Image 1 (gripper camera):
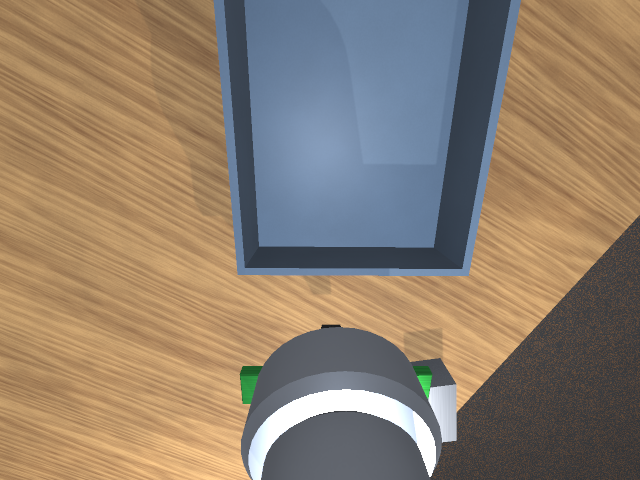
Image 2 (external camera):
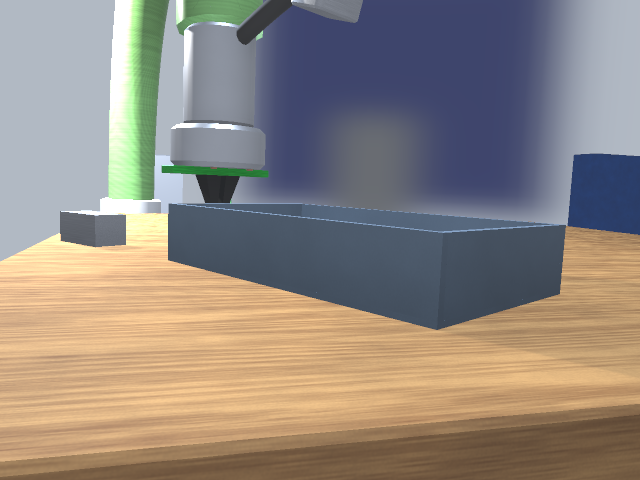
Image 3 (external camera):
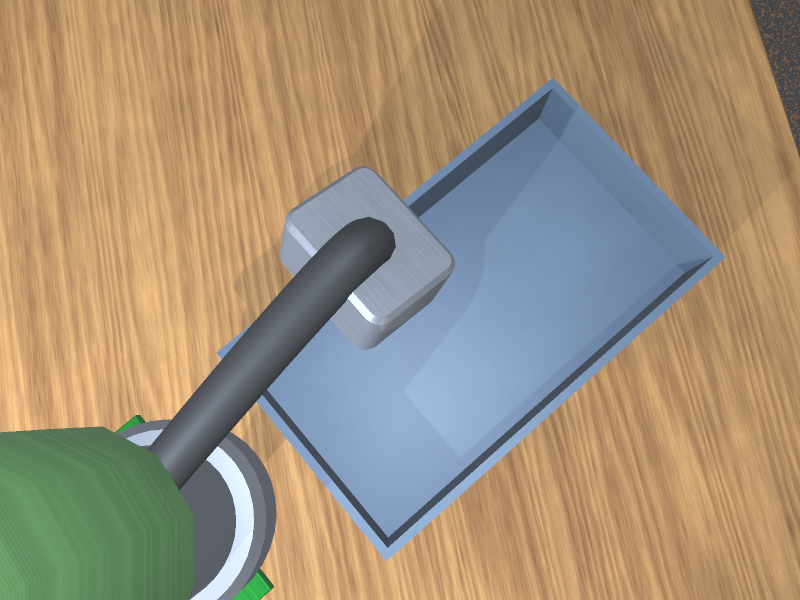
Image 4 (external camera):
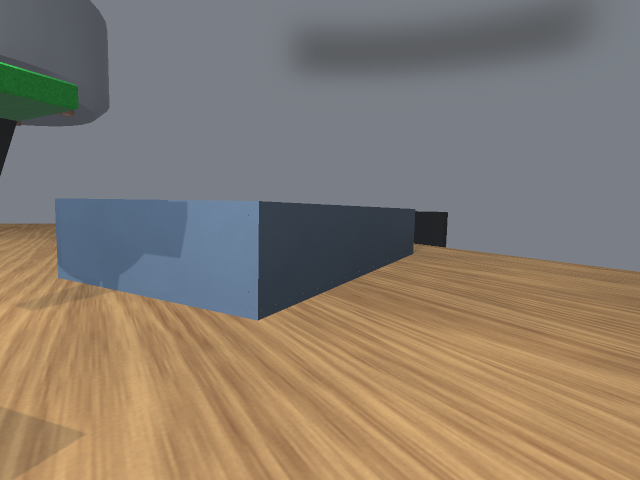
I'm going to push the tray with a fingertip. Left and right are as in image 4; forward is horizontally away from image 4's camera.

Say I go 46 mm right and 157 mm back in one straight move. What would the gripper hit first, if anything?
The solid steel block
